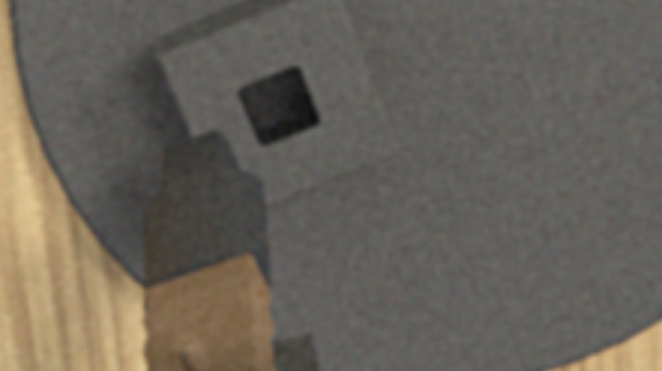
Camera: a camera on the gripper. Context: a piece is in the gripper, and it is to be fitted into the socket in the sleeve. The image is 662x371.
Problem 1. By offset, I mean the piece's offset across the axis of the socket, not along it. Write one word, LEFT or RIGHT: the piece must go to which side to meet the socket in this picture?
RIGHT

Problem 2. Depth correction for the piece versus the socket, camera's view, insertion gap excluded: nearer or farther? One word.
nearer

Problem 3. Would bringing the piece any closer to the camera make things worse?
No

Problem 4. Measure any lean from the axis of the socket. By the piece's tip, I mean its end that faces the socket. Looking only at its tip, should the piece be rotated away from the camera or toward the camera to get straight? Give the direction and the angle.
Away from the camera, 16.9°

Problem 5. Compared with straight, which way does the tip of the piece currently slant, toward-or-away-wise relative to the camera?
Toward the camera
